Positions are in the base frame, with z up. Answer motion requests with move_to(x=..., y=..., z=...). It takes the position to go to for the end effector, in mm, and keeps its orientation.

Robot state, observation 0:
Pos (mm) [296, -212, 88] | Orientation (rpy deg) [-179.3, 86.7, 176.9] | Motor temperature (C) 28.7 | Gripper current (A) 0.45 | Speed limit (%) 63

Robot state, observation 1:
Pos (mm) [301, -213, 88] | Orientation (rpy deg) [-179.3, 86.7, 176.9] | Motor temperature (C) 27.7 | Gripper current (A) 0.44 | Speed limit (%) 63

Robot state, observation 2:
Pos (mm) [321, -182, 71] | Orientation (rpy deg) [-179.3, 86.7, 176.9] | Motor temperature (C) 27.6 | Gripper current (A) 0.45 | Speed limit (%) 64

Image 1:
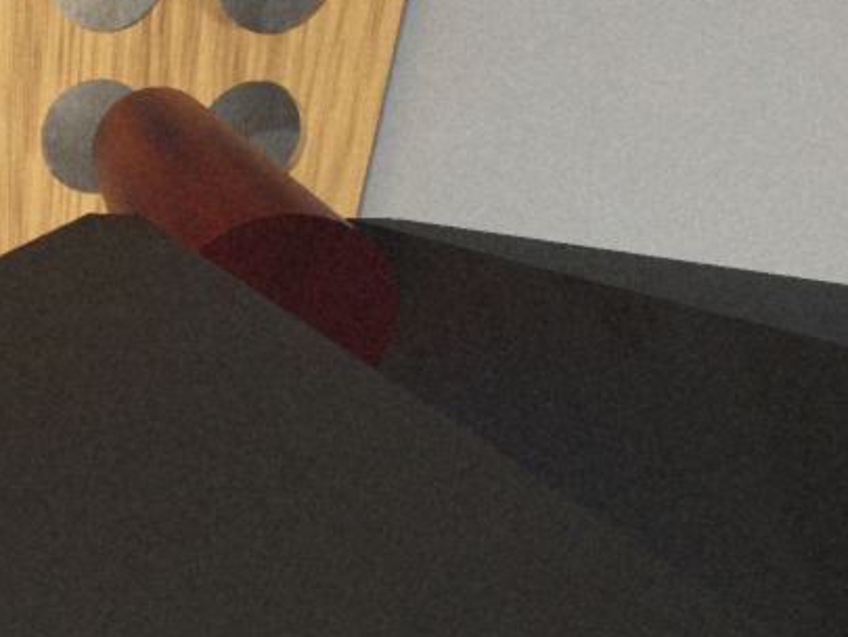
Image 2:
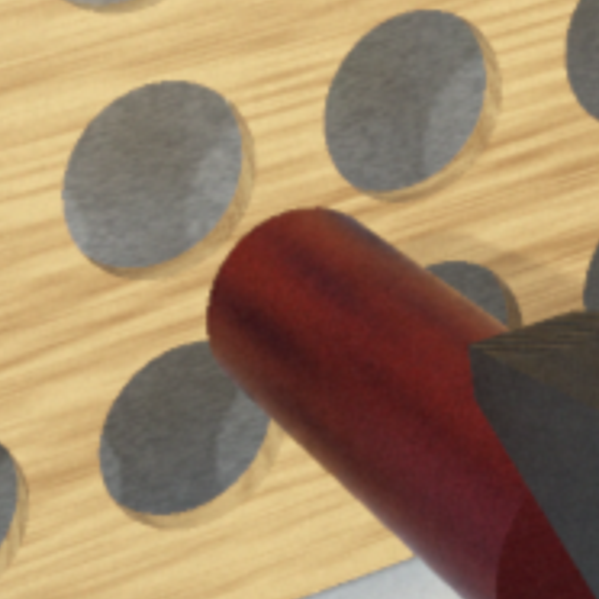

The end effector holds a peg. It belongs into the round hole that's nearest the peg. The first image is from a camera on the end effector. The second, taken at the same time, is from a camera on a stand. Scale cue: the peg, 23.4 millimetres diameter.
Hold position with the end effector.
move_to(x=321, y=-182, z=71)
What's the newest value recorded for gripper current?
0.45 A
